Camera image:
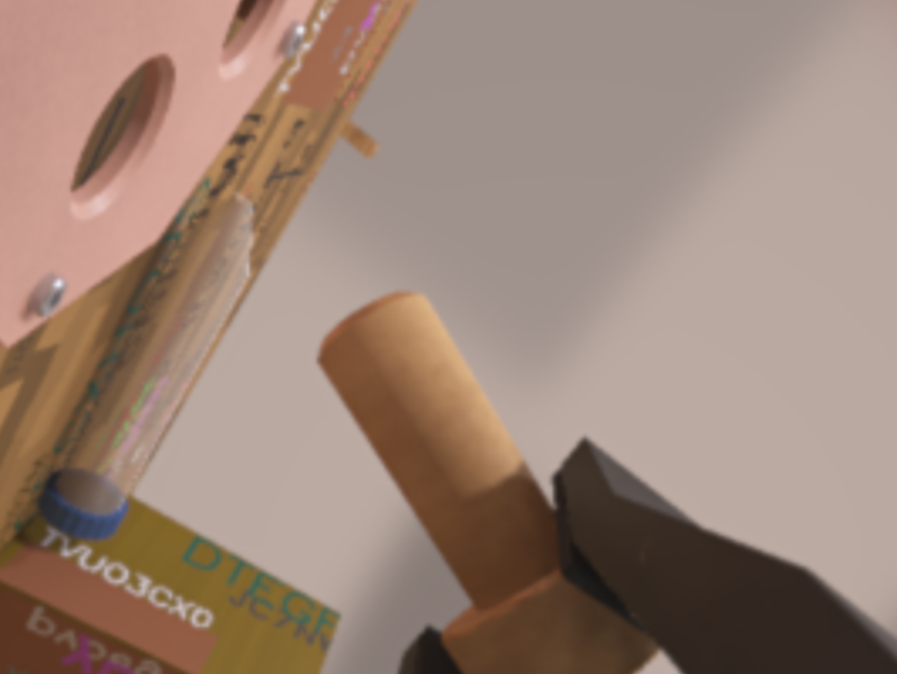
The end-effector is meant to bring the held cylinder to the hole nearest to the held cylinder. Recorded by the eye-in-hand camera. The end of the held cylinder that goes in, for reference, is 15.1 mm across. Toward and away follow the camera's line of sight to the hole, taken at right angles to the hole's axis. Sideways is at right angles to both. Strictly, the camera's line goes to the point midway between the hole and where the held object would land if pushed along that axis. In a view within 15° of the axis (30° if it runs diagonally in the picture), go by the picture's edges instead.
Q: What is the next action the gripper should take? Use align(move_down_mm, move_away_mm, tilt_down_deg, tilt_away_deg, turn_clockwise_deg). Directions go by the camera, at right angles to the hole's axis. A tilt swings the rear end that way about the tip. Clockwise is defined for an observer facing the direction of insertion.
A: align(-0.3, 1.2, -23, 16, 0)
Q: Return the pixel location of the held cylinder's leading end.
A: [366, 321]
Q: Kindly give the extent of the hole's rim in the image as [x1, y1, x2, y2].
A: [76, 64, 169, 211]
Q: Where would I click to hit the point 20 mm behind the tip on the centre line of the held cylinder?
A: [457, 466]
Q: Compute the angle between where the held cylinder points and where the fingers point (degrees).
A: 71.5°
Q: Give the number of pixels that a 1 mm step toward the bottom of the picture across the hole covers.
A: 9.6
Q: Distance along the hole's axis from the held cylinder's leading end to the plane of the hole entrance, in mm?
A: 29.7 mm
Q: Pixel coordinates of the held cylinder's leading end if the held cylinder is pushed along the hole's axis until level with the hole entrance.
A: [119, 140]
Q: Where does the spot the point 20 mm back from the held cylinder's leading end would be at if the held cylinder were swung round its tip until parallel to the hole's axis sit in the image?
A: [501, 420]
